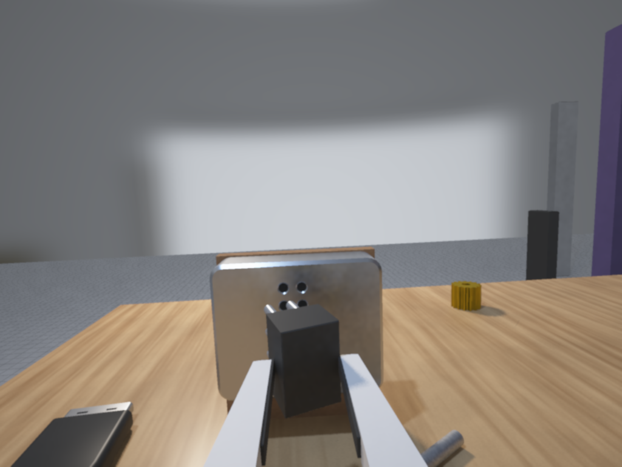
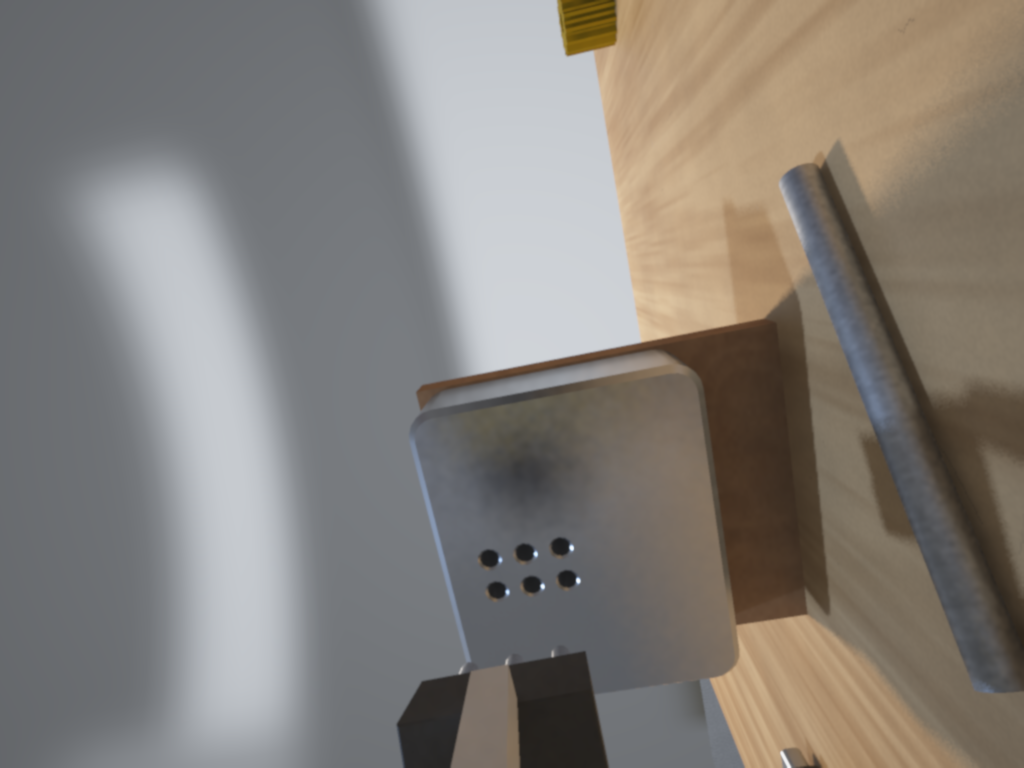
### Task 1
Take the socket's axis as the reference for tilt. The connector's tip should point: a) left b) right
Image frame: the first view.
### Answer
b
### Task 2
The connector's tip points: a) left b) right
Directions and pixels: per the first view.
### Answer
a
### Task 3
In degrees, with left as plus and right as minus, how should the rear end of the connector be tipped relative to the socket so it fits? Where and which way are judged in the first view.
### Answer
+20°
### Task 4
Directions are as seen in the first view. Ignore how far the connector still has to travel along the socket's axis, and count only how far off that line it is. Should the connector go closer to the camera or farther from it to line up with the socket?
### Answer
Farther
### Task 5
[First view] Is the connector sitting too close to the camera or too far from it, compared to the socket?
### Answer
Too close
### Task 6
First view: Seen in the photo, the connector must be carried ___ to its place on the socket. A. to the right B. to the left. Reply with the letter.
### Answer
A
